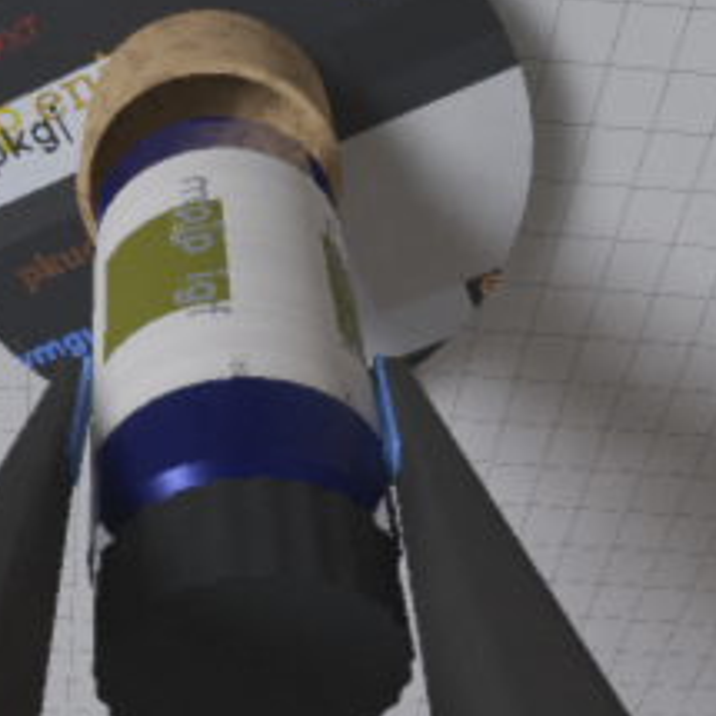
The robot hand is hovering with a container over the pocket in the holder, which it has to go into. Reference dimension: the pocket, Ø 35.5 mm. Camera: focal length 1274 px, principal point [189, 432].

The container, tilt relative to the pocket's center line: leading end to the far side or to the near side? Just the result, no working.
near side
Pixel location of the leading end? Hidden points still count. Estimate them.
[215, 212]
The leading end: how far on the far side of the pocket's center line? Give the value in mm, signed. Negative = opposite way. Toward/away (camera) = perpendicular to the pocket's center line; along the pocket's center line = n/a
0
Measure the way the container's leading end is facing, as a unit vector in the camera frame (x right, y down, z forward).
[-0.03, -0.70, 0.71]
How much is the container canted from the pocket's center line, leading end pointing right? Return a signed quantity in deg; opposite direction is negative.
-1.6
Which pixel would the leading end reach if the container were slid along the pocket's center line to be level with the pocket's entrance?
[214, 188]
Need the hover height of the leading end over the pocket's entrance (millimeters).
7 mm
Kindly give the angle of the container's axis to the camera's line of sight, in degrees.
34.9°
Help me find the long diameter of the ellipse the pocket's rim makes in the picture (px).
243 px
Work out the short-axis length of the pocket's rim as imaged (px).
220 px
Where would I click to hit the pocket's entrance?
[209, 189]
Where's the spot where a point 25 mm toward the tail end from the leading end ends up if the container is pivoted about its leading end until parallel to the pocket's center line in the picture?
[218, 306]
